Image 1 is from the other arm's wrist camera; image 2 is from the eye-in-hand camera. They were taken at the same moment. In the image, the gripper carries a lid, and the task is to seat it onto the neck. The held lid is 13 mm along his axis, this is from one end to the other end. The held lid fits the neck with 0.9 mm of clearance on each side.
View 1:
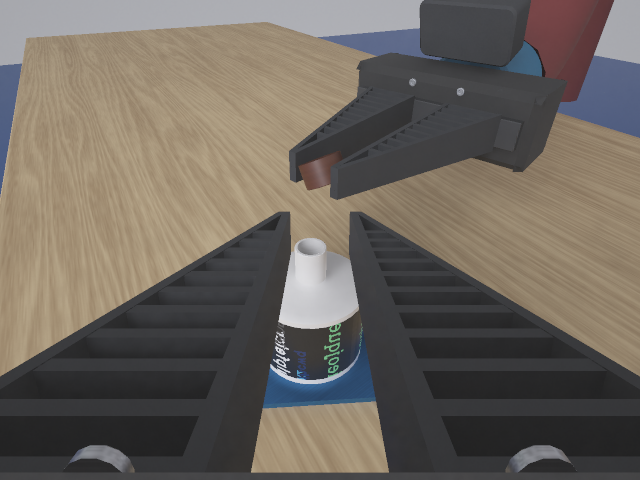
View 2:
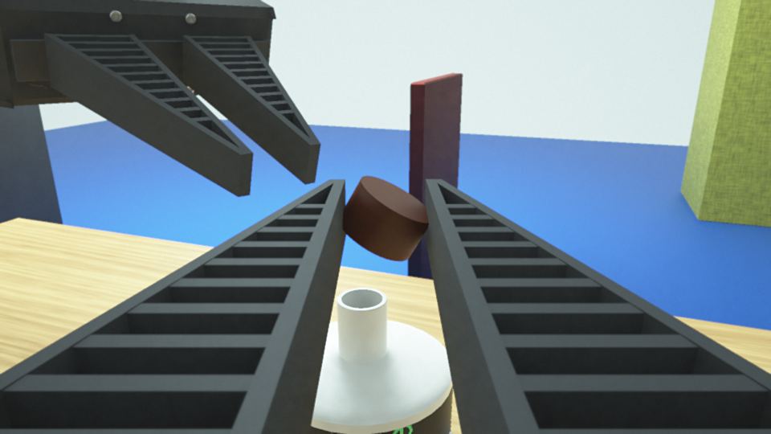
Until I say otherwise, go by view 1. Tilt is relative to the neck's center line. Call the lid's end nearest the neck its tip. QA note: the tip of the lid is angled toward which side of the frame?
Right
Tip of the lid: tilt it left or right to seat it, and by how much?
Left by 20°
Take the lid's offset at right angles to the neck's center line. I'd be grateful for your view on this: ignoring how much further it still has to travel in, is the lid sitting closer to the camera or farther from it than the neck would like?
farther
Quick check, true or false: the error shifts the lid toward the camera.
False
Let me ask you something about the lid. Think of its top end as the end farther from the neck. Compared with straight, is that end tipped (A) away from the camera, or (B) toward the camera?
A
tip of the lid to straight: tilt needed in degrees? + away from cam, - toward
+22°
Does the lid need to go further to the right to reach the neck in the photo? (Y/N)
N
